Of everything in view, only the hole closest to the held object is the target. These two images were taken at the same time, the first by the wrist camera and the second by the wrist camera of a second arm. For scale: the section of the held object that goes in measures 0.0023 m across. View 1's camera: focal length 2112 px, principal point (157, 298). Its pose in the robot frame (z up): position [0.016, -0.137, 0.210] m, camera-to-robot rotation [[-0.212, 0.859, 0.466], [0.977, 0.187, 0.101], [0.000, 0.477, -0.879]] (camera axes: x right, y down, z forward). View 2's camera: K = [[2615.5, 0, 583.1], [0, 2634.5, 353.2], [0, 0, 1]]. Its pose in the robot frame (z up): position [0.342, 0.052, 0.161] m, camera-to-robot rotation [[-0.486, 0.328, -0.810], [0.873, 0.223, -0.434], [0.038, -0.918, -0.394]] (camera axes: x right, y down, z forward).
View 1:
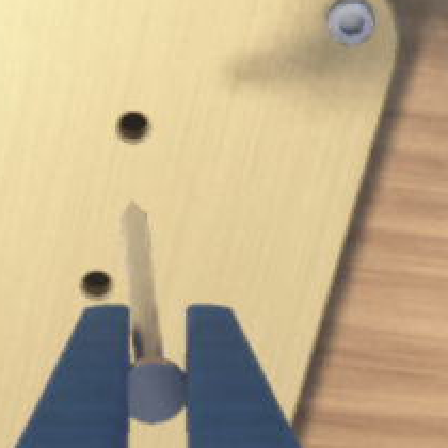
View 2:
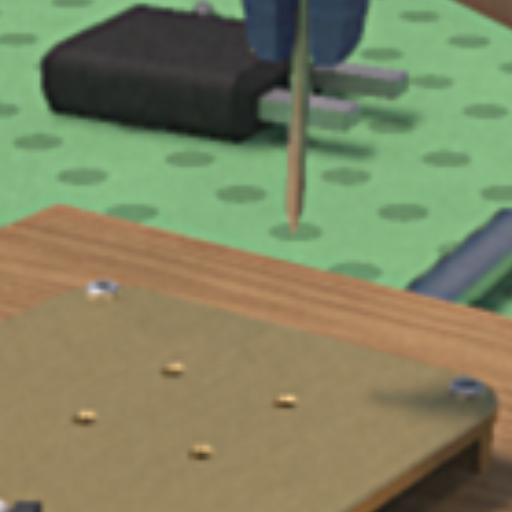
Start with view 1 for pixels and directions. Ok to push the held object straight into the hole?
Not yet. Swing the held object's rear end 3° to the left, pivoting on its tip. Shift the held object 0.3 cm further from the camera. Then slide it straight in.
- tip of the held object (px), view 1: (132, 202)
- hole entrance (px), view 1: (133, 127)
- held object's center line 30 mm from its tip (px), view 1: (151, 374)
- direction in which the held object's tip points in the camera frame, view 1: [-0.06, -0.46, 0.88]
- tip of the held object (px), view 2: (292, 234)
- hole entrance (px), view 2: (284, 402)
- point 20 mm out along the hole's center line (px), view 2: (283, 252)
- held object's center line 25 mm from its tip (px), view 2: (303, 37)
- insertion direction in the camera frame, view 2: [-0.04, 0.92, 0.39]
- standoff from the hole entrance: 2.2 cm
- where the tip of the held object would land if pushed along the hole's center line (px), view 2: (293, 394)
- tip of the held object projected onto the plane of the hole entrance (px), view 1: (134, 103)
